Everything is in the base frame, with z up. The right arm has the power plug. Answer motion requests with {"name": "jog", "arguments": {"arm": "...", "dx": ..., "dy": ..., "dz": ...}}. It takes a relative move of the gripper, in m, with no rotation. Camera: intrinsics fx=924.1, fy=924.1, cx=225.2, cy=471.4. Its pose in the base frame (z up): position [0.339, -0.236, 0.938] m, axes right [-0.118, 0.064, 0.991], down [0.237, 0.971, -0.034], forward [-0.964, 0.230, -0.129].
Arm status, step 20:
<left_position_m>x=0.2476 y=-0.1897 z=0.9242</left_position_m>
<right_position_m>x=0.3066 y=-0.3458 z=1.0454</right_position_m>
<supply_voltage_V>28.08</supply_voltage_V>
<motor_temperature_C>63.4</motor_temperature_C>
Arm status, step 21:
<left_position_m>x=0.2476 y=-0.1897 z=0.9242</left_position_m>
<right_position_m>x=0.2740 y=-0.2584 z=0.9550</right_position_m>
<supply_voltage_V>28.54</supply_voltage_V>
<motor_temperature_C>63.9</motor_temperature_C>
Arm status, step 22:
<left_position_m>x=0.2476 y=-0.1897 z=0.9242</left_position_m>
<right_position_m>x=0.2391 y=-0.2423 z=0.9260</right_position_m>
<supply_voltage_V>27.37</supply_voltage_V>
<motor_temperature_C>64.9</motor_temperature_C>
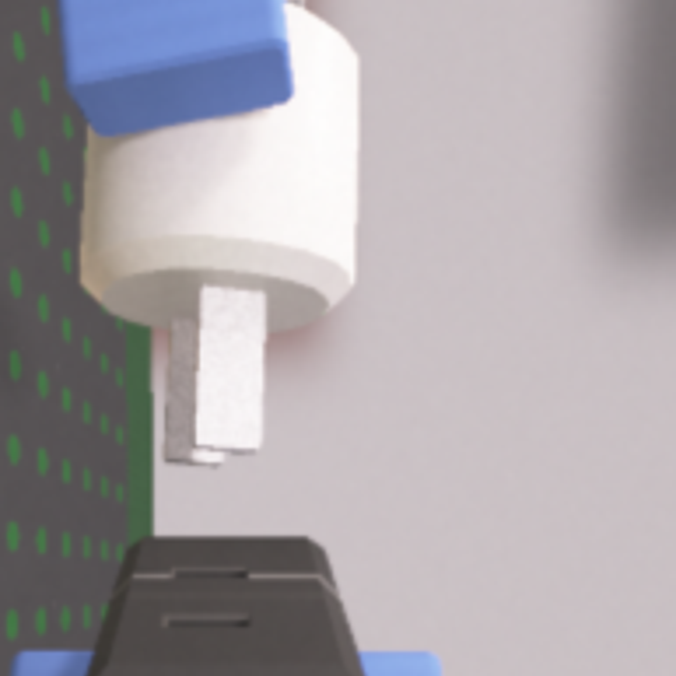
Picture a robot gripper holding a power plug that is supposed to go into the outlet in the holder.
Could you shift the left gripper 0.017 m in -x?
{"name": "jog", "arguments": {"arm": "left", "dx": -0.0170, "dy": 0.0000, "dz": 0.0000}}
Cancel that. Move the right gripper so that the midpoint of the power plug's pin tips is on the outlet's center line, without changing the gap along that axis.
{"name": "jog", "arguments": {"arm": "right", "dx": 0.0080, "dy": 0.0001, "dz": 0.0010}}
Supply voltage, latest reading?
27.37 V
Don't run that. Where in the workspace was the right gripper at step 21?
x=0.2740 y=-0.2584 z=0.9550
